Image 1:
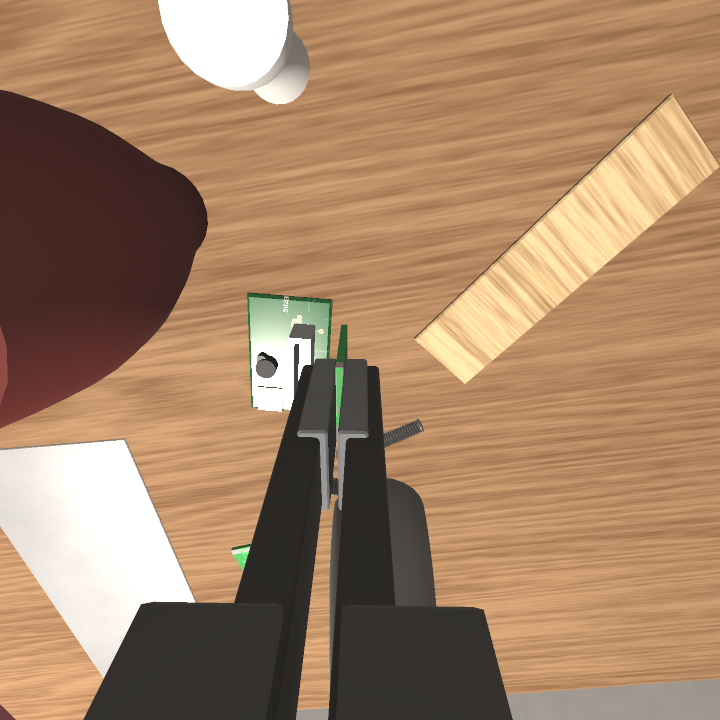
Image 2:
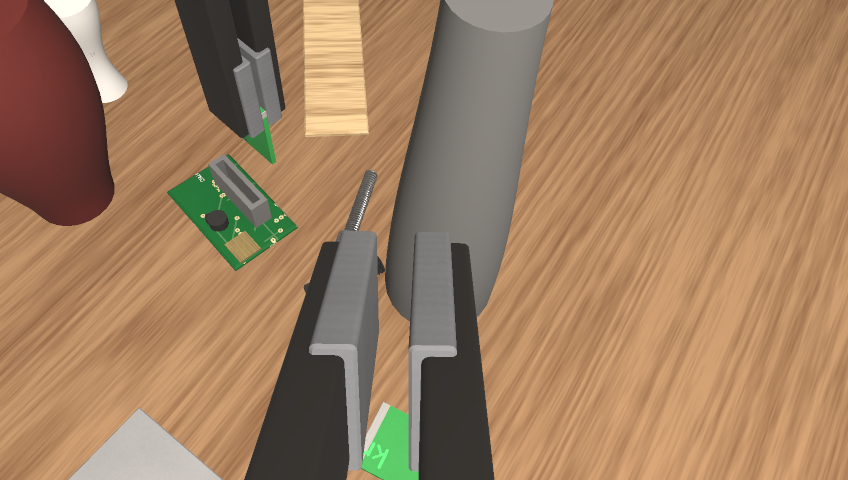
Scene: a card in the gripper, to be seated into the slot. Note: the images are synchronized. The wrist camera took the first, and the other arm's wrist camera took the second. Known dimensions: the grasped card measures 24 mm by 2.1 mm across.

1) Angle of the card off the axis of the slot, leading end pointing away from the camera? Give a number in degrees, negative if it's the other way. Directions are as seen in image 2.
0
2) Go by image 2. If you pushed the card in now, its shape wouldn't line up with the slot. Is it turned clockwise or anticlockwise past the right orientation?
It's turned anticlockwise past it.
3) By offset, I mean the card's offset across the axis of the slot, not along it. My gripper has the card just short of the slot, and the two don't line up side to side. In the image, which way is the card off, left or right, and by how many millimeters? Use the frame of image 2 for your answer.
Right, 11 mm
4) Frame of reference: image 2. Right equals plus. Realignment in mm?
-11 mm
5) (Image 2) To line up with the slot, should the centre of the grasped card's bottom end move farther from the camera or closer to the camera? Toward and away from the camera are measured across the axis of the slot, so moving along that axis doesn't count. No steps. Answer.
Closer
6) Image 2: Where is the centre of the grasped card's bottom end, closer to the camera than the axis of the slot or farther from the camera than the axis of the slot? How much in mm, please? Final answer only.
Farther, 15 mm
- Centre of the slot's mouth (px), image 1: (299,376)
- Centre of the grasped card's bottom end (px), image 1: (344,356)
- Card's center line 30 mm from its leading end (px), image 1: (340,401)
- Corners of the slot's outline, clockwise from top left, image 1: (294,343), (305,344), (303,406), (293,405)
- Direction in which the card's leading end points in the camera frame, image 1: [0.01, -0.44, 0.90]
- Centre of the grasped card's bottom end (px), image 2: (255,146)
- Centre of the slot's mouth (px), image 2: (237,181)
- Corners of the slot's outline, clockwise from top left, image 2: (215,164), (222,159), (260,199), (252,204)
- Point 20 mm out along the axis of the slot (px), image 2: (228,151)
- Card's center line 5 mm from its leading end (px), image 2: (253,139)
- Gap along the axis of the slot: 0 mm
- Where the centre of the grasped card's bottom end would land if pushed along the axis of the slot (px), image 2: (255,147)
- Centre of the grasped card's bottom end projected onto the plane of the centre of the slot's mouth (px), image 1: (344,355)
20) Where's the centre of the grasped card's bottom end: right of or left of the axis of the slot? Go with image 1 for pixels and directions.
Right
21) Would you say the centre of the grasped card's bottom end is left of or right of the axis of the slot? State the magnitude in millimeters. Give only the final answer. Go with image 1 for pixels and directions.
Right, 14 mm
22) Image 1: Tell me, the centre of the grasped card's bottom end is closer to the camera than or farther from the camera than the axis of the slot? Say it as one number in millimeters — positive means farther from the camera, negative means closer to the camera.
-12
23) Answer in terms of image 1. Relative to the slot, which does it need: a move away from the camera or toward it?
away
